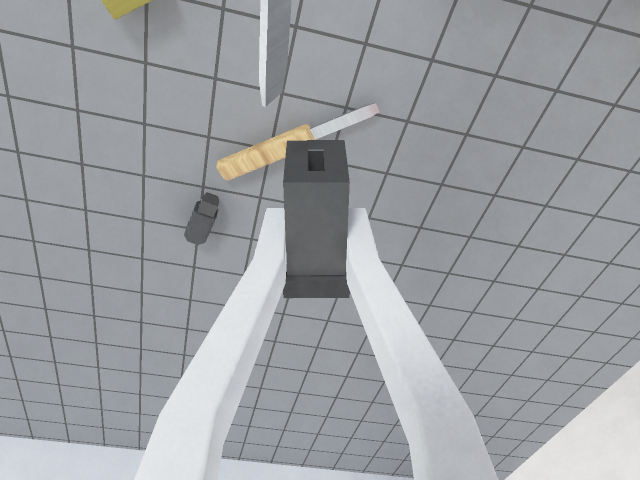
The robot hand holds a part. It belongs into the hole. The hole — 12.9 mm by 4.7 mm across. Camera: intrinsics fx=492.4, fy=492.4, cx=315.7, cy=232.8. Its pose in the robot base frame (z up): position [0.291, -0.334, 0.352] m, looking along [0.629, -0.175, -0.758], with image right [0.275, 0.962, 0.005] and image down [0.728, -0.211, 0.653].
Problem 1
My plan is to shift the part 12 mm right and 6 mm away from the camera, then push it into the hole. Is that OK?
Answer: No. Tilt the part's tail end 6 degrees left and 13 degrees away from the camera, pivoting on its leading end. Twist it 29 degrees counterclockwise, as seen from its tail end. Then make that move, and guide it straight in.

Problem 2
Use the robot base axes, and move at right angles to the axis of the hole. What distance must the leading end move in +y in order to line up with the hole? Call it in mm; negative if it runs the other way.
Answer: +11

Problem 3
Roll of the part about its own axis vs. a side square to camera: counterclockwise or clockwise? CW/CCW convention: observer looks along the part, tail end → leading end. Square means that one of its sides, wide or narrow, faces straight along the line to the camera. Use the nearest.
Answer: clockwise

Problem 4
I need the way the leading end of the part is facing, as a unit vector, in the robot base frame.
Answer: [0.92, -0.37, -0.15]

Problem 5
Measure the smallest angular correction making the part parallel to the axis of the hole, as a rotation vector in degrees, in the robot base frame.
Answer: [-4, -13, 6]

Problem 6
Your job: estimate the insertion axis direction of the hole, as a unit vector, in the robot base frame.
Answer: [0.96, -0.27, 0.08]

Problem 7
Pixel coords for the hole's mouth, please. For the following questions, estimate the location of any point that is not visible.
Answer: [316, 159]

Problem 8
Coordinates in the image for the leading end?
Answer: [272, 99]

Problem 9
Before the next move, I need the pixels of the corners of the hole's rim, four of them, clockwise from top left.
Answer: [308, 150], [323, 149], [324, 170], [308, 170]

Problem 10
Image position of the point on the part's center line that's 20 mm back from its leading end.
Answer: [275, 25]

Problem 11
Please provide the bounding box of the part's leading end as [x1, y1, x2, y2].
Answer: [262, 91, 281, 107]

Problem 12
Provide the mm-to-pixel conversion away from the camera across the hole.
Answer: 1.6

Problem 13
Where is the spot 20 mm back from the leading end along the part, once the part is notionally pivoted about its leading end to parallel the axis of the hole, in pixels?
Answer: [267, 17]

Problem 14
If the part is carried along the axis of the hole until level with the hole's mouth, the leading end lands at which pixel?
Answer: [276, 171]
